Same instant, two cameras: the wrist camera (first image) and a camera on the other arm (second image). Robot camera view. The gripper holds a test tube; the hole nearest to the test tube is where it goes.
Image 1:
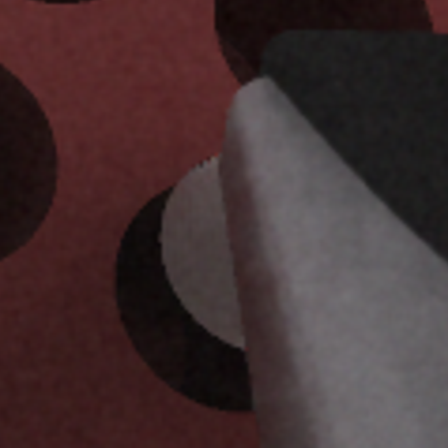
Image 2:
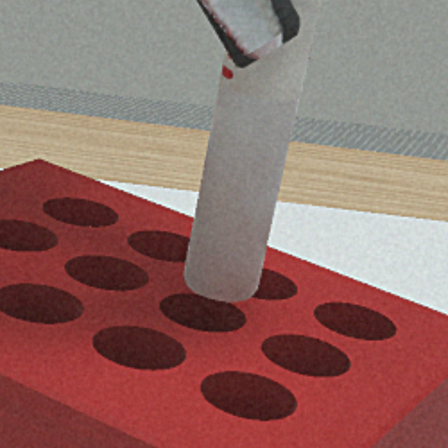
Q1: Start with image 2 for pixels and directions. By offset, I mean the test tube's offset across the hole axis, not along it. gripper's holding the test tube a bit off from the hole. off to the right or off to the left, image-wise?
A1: to the right

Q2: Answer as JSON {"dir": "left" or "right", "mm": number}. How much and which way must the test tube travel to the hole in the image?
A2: {"dir": "left", "mm": 1.4}

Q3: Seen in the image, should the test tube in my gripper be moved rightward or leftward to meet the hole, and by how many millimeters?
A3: Leftward, 1.4 mm
